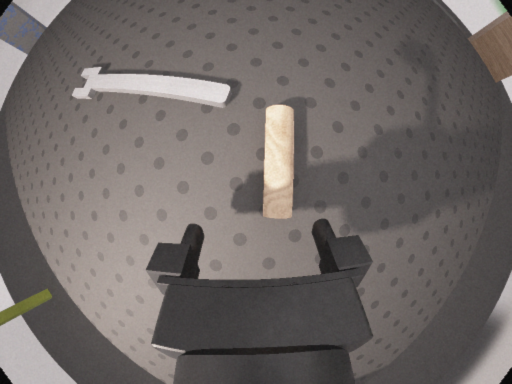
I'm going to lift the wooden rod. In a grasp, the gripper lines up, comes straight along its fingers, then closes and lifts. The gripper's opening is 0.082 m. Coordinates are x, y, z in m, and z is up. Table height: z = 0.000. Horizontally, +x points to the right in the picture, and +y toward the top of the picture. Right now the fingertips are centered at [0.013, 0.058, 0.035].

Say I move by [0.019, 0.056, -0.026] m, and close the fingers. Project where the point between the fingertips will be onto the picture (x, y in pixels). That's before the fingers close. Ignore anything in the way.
[278, 159]

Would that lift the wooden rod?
Yes
